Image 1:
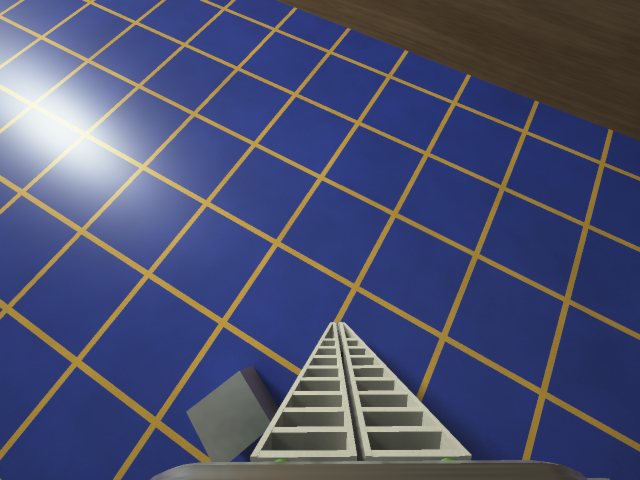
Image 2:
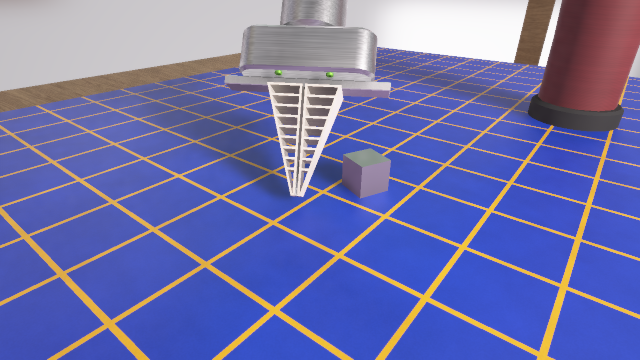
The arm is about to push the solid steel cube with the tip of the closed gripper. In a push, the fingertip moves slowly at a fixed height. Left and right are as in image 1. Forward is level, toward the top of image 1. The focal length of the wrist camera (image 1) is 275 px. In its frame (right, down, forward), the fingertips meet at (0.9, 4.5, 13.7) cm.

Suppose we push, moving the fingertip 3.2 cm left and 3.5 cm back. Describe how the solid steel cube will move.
It slides, and turns clockwise by about 50° (seen from above).
